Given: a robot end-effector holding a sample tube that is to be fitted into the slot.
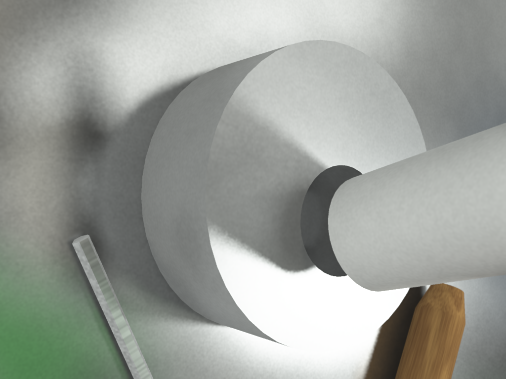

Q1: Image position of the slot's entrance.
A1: (342, 220)
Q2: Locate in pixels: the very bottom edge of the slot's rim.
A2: (339, 276)
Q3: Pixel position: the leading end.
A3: (368, 233)
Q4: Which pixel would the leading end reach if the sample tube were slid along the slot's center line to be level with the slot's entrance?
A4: (339, 231)
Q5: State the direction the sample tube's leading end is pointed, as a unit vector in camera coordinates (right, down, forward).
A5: [-0.58, 0.25, 0.78]
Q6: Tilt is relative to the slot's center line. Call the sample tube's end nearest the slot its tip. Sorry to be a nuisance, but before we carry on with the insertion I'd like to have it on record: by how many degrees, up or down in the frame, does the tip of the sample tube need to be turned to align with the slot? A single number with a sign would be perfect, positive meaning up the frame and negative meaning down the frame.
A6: +13.6°
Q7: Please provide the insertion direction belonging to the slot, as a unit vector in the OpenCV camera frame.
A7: [-0.60, 0.01, 0.80]
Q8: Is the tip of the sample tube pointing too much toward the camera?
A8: No
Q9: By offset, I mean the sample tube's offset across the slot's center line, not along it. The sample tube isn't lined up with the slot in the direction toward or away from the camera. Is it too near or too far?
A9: Too near
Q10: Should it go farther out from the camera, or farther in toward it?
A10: Farther out from the camera, 1 mm.
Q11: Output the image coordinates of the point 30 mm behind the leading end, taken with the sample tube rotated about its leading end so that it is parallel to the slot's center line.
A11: (491, 243)
